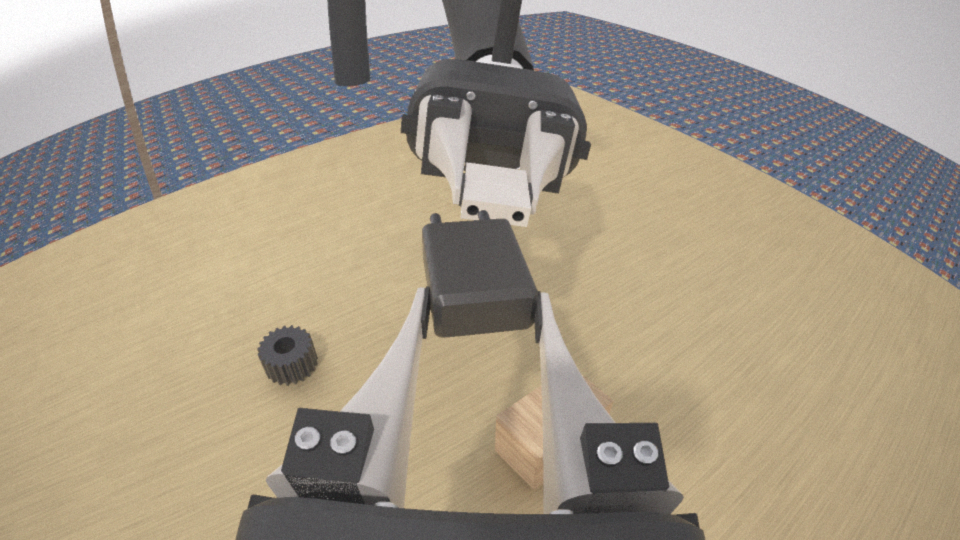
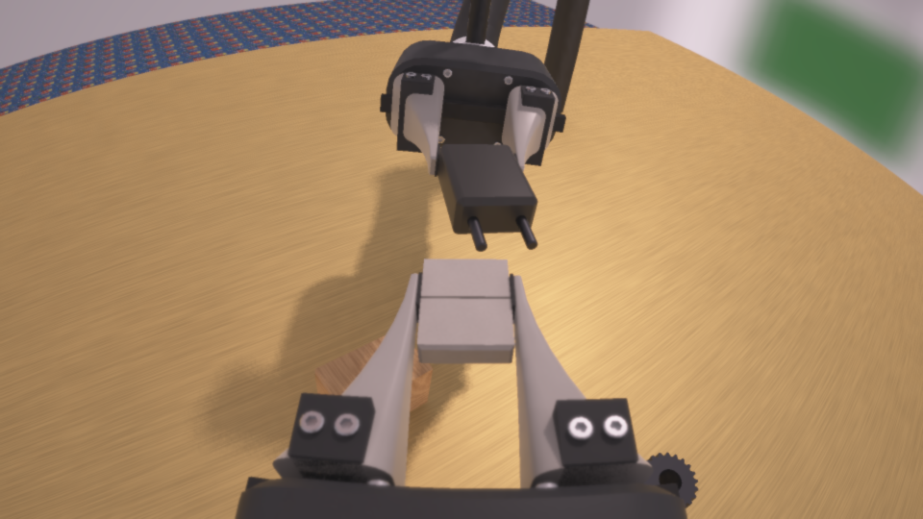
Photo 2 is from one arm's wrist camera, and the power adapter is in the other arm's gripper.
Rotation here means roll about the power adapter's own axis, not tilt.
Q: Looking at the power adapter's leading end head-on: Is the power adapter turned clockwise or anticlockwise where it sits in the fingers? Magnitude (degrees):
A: 0.1° anticlockwise
